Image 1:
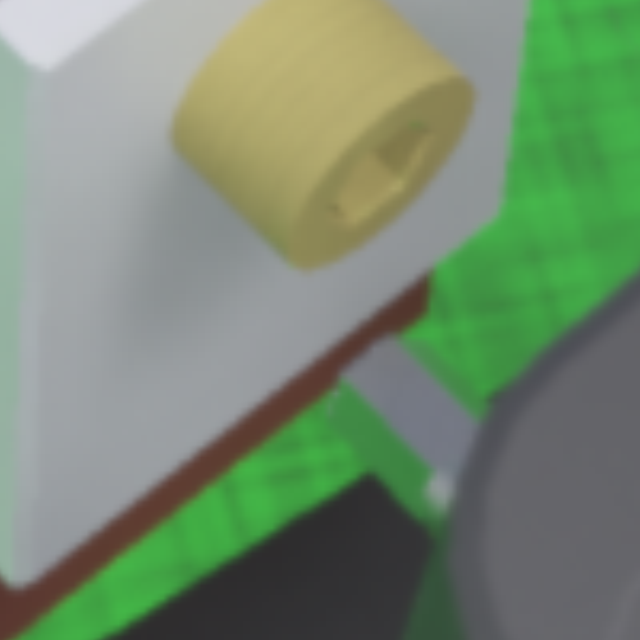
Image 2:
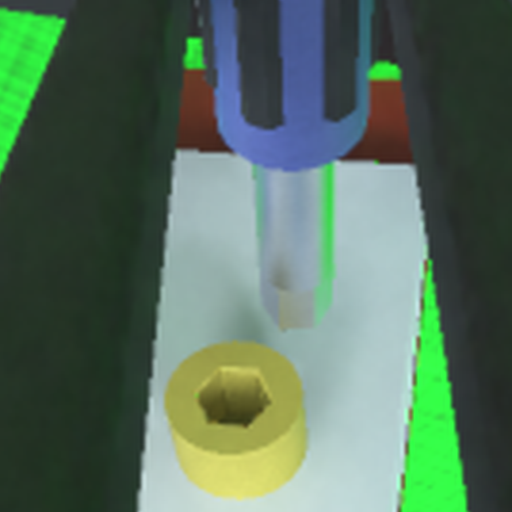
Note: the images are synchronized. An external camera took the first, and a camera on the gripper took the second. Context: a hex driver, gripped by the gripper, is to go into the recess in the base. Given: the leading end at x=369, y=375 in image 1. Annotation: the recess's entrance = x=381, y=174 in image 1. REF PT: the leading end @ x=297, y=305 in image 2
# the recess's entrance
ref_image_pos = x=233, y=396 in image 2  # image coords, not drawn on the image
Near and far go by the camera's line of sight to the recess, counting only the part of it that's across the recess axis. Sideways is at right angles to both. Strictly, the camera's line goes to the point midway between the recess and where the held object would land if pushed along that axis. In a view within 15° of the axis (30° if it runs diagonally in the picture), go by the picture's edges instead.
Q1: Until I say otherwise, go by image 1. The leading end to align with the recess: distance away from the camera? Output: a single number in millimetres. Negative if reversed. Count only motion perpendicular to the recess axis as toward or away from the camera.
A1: -6.4
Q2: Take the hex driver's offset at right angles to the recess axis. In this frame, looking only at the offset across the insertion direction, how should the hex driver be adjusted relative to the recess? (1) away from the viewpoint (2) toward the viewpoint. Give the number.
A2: 2
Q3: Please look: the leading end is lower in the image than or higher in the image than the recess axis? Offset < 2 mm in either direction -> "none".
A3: Lower
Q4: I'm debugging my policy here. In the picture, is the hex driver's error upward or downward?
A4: Downward
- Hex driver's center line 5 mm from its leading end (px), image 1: x=418, y=425
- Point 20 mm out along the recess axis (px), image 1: x=593, y=380
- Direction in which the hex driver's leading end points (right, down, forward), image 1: [-0.60, -0.60, 0.53]
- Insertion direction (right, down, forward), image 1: [-0.65, -0.63, 0.43]
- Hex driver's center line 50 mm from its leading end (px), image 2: x=289, y=22
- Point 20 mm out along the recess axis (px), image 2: x=217, y=298
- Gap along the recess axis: 6.9 mm
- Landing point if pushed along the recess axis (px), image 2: x=300, y=337
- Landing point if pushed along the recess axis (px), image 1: x=298, y=305
